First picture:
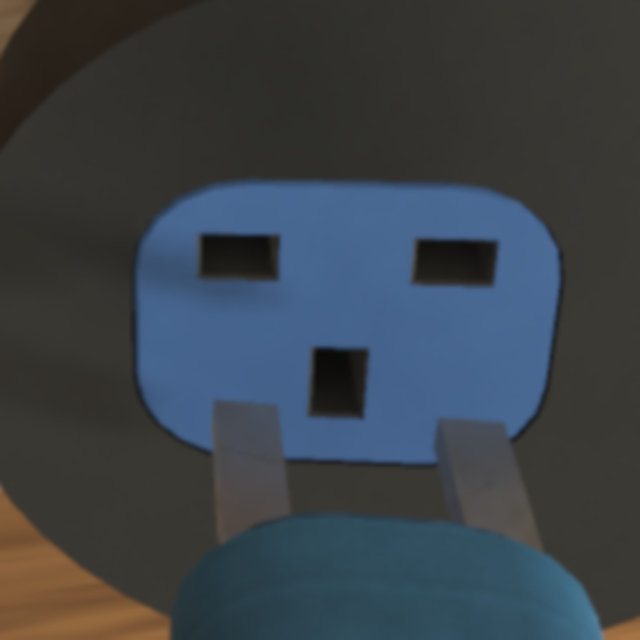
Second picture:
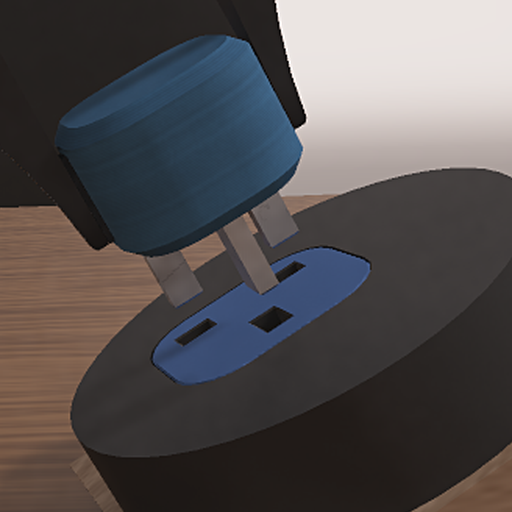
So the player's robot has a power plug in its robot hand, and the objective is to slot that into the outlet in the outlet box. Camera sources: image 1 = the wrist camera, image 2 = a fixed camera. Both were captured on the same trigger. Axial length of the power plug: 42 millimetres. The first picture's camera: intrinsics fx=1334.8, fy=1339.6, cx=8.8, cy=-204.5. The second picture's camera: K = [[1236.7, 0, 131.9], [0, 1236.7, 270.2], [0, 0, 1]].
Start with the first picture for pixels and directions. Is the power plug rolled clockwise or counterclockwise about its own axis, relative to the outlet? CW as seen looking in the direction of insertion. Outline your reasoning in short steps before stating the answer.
Across its leading end, its midline runs from (206, 478) to (485, 501)
Matched to the outlet, that would run from (205, 484) to (486, 496)
So it's rolled about 3° clockwise
=> clockwise

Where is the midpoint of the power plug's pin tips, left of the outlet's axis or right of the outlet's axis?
left

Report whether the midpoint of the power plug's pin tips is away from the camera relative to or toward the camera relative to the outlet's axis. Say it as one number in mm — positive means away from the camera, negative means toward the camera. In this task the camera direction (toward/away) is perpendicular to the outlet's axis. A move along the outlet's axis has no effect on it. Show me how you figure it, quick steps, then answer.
The first picture: leading end at (344, 490), outlet at (340, 330)
The second picture: leading end at (250, 278), outlet at (256, 311)
Let g be the gap along the axis, d the offset away from the first picture's camera, and s the offset to the right in the first picture
s ≈ -2.4 mm
In the first picture it looks 15.0 mm out along the axis: 0.71 g + 0.71 d + 0.01 s = 15.0
In the second picture it looks 5.9 mm out along the axis: 0.94 g - 0.32 d + 0.13 s = 5.9
Solving: g = 10.3 mm, d = 10.9 mm
=> 10.9
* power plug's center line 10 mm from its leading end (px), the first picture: (359, 580)
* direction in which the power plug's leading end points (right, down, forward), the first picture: [0.09, -0.39, 0.92]
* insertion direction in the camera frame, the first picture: [0.09, -0.39, 0.92]
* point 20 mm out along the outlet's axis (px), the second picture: (209, 226)
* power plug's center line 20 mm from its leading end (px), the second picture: (200, 187)
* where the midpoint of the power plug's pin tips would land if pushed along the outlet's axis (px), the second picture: (276, 324)
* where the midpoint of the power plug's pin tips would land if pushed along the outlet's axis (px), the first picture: (331, 408)
